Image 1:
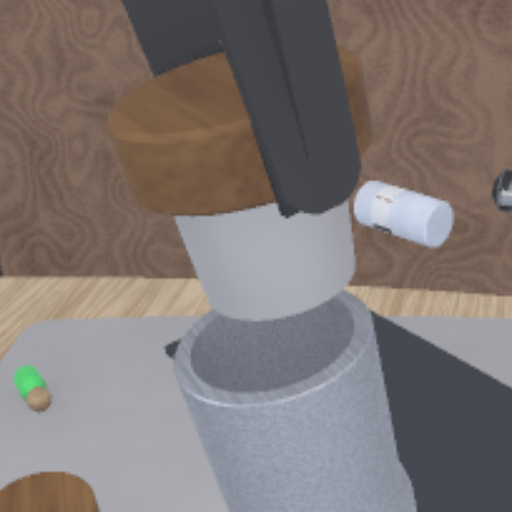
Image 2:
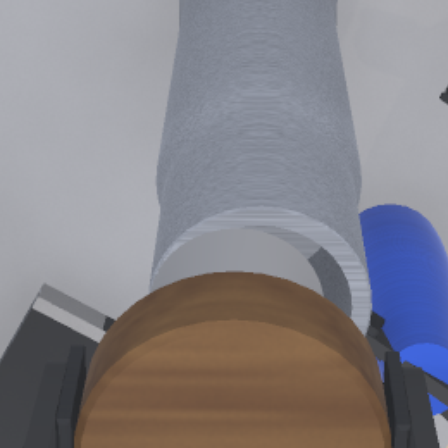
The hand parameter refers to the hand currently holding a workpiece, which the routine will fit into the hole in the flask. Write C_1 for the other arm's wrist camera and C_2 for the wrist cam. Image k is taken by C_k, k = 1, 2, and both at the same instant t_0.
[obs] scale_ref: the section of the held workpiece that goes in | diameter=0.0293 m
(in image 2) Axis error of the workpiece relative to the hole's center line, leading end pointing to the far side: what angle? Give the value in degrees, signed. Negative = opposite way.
0
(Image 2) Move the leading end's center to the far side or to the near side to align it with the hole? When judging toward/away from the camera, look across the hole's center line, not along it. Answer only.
Far side
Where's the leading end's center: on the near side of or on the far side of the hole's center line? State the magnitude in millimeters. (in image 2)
5.8 mm to the near side
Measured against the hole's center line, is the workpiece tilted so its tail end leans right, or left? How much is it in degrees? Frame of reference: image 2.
0°
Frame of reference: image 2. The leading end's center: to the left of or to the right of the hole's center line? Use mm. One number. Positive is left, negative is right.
3.7
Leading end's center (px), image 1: x=280, y=276
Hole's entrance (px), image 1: x=271, y=337
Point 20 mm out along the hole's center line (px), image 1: x=244, y=242
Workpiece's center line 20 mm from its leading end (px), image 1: x=254, y=176
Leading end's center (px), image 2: x=236, y=305
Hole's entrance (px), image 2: x=259, y=308
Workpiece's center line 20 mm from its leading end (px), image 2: x=234, y=383
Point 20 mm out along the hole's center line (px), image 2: x=260, y=381
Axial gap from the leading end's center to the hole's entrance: 8.8 mm
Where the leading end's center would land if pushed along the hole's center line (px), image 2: x=237, y=276
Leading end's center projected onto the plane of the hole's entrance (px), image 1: x=290, y=315
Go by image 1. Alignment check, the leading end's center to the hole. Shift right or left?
Left
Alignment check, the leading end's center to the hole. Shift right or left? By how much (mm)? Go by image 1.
4.4 mm left
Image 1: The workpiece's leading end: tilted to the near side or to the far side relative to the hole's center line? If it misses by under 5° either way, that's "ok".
ok
